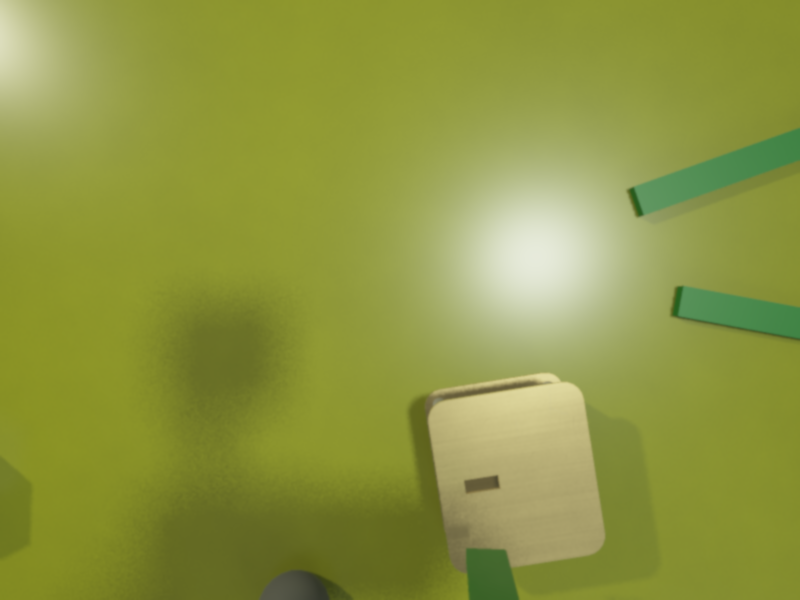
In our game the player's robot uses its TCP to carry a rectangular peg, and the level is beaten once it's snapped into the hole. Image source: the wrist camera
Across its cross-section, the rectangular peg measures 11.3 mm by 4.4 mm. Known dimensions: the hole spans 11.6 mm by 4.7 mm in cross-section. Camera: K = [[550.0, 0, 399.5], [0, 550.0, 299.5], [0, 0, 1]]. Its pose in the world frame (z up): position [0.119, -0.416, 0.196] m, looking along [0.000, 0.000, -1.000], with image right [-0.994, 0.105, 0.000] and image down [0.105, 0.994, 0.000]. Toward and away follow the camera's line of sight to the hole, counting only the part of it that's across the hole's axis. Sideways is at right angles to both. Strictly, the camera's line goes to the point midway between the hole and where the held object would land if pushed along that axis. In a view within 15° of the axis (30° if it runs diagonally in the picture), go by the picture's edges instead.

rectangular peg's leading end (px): x=486, y=556
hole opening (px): x=482, y=484
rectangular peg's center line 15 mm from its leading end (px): x=489, y=578
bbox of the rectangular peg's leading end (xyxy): [466, 547, 506, 565]
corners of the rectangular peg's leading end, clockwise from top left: x=466, y=547, x=506, y=549, x=506, y=565, x=466, y=563
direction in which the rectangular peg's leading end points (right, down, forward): [0.09, 0.08, 0.99]
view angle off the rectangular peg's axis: 21 degrees
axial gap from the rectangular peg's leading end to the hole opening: 24.9 mm
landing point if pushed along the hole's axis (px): x=474, y=521

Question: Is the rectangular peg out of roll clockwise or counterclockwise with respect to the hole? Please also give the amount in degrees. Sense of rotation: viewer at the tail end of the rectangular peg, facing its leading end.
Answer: 9 degrees clockwise

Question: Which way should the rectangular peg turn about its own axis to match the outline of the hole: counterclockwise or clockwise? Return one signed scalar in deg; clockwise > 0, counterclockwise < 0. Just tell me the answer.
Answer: -9

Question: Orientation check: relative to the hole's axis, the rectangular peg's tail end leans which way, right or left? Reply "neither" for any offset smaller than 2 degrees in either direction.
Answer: left

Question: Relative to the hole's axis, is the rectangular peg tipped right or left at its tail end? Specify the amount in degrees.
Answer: 3 degrees left

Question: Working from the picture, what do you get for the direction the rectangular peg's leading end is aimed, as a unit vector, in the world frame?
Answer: [-0.08, 0.08, -0.99]

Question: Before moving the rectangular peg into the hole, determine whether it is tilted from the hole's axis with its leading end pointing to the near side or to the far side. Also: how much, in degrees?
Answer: 6 degrees to the far side

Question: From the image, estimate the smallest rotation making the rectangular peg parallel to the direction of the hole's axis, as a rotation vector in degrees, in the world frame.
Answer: [-5, -5, 0]

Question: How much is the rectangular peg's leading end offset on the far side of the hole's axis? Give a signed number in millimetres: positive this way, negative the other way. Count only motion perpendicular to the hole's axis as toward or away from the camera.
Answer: 10.5

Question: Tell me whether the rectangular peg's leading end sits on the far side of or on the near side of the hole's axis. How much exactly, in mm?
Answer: 10.5 mm to the far side

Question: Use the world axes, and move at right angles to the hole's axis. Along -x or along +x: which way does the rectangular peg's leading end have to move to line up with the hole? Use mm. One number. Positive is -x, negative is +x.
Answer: 3.8

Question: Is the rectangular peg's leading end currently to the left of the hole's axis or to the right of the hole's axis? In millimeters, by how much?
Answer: 6.8 mm left

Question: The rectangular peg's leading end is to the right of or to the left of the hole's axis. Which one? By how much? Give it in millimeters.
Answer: 6.8 mm left

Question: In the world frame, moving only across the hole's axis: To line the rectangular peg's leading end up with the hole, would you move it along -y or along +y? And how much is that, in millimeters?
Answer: 11.9 mm -y
